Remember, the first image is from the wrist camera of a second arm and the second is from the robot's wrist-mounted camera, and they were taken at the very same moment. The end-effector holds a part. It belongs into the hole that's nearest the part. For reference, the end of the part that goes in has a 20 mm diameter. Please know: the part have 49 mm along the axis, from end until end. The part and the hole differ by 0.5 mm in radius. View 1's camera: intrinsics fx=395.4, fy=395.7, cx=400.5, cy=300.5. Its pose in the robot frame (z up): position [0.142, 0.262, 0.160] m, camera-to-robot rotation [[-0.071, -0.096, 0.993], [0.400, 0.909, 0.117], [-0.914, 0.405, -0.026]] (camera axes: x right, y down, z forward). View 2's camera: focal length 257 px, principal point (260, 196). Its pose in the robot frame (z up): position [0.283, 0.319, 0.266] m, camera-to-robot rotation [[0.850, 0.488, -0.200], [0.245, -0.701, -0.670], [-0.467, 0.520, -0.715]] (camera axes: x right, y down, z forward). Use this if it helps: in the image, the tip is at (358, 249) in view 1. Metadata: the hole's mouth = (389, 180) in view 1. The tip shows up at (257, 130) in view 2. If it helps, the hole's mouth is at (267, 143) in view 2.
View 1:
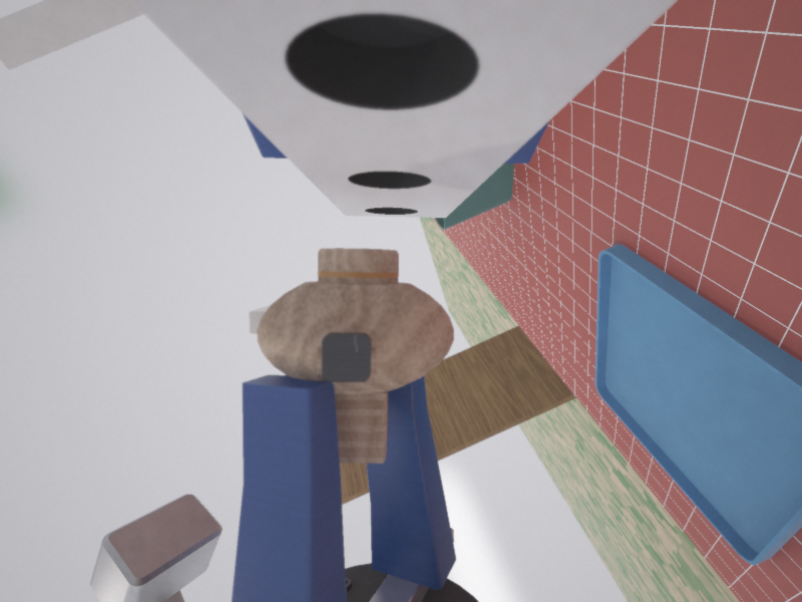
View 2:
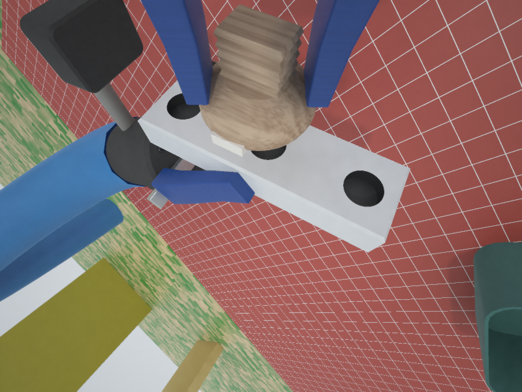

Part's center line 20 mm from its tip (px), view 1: (358, 329)
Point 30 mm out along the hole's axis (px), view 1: (387, 300)
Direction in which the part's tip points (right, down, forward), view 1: [0.02, -1.00, -0.09]
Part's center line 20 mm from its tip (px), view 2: (258, 99)
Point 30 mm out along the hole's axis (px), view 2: (270, 103)
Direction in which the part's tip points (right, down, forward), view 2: [-0.02, 0.42, 0.91]
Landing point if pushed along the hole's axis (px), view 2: (257, 151)
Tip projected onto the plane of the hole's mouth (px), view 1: (359, 178)
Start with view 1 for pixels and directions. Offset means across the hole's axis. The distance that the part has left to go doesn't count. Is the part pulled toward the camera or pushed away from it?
pulled
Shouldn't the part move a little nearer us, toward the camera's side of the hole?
No
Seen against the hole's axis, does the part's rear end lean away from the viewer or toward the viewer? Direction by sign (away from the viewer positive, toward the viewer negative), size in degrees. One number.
0
